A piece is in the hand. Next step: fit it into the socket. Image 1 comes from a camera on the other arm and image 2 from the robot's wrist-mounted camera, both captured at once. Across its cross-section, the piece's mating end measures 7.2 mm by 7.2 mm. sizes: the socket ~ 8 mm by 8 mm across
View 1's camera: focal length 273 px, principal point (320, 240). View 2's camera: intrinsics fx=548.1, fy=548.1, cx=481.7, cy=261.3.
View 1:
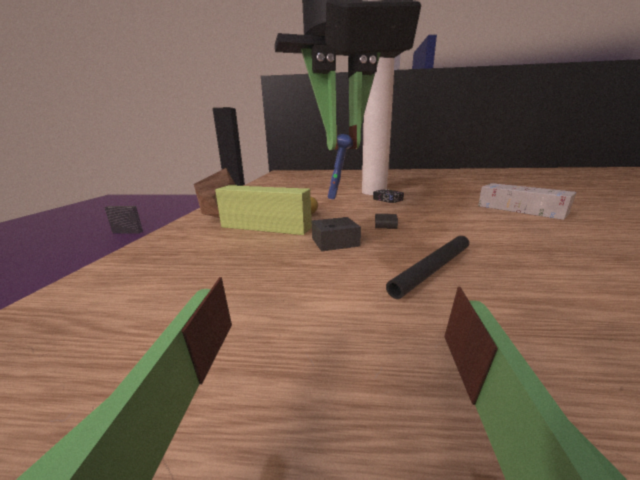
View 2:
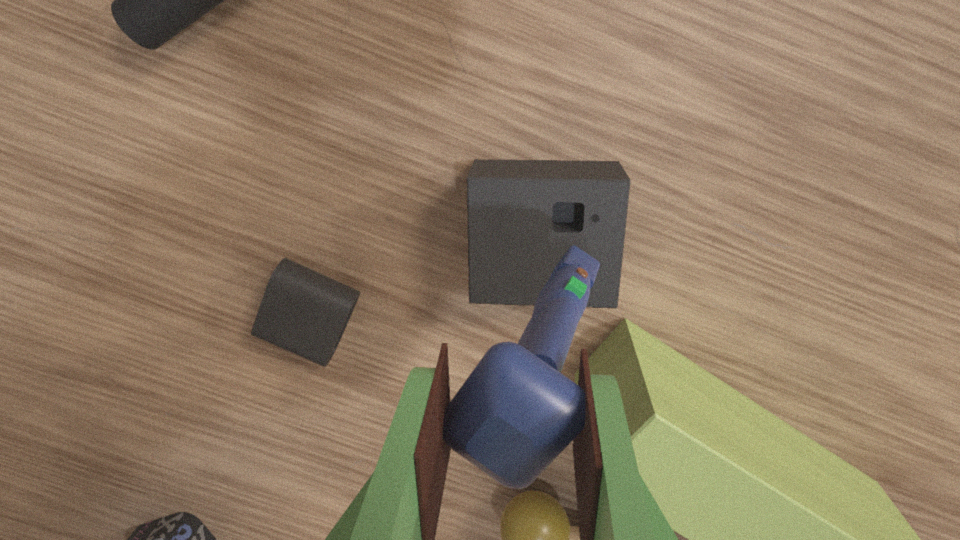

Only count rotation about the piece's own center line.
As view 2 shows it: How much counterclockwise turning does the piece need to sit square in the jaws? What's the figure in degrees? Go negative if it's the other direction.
30
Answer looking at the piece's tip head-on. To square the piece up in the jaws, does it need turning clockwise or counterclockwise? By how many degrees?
Clockwise, 30°
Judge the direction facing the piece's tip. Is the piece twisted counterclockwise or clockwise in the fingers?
Counterclockwise
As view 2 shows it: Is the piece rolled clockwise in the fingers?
Yes
